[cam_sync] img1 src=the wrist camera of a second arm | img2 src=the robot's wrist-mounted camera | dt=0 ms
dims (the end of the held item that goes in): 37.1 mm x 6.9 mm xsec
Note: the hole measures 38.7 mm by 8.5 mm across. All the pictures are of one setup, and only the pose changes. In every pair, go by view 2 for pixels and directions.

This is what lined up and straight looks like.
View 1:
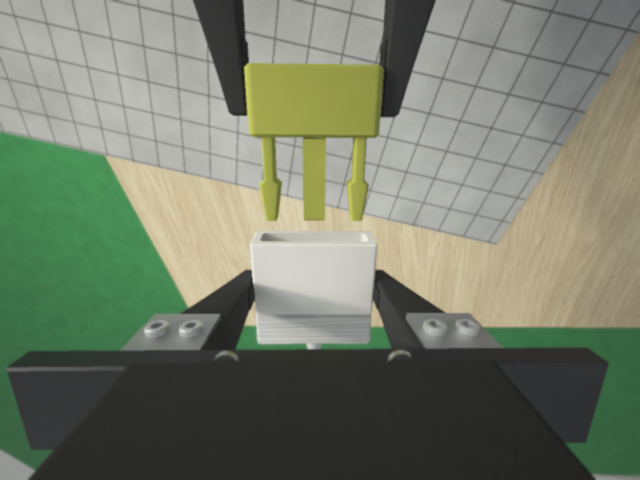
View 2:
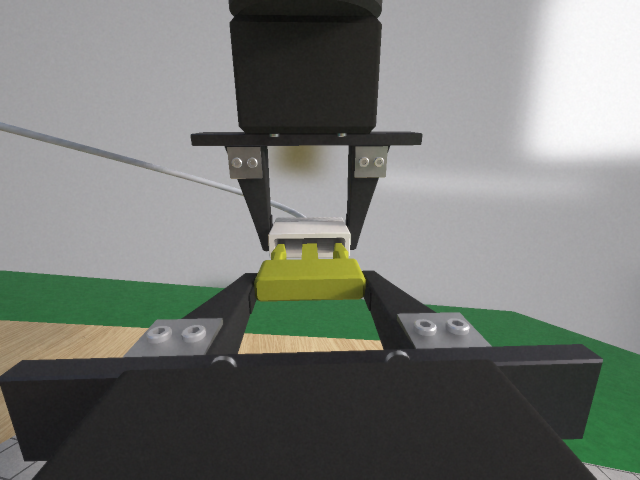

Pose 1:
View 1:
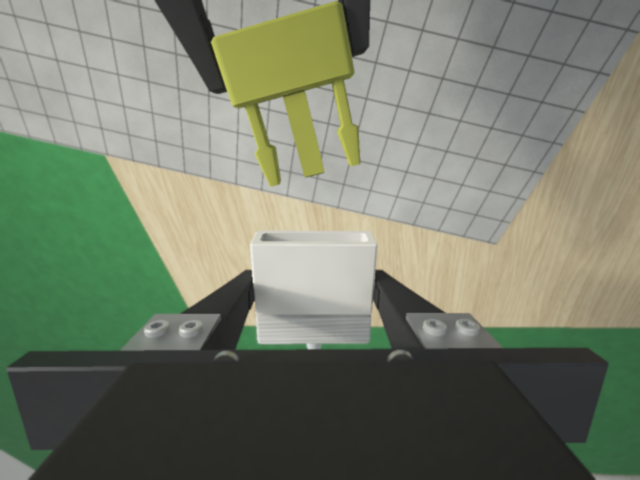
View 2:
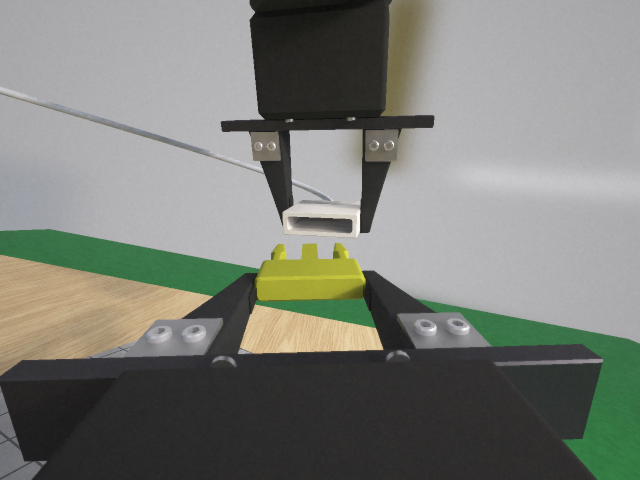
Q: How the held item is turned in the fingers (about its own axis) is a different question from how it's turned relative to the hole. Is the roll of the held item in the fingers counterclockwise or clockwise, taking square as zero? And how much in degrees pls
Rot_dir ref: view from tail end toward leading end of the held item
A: 0°
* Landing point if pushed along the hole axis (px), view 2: (318, 238)

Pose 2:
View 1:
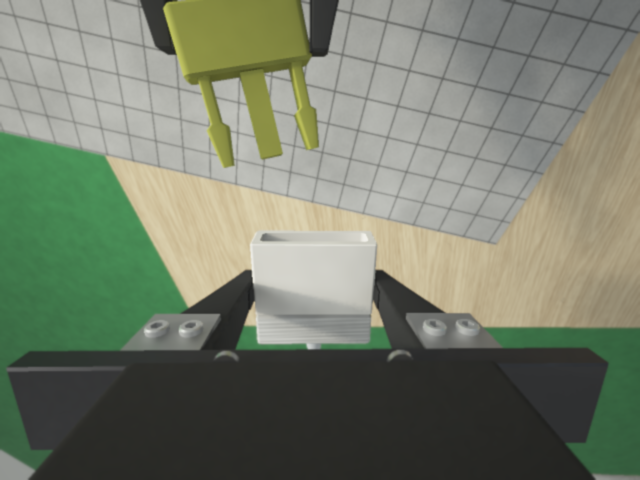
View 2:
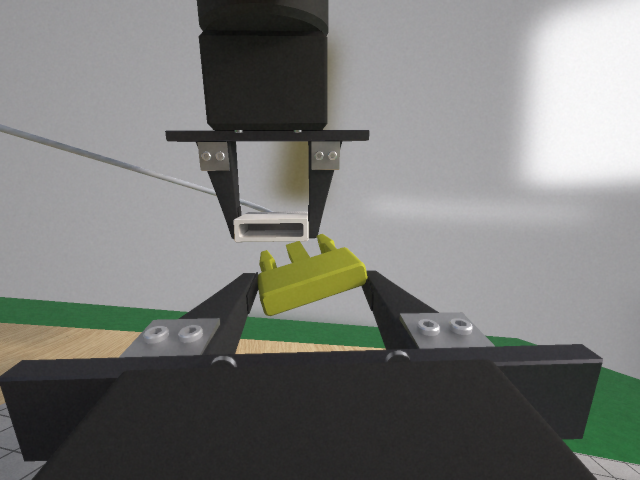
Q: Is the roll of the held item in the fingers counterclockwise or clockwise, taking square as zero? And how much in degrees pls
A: Counterclockwise, 12°
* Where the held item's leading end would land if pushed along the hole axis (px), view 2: (296, 238)
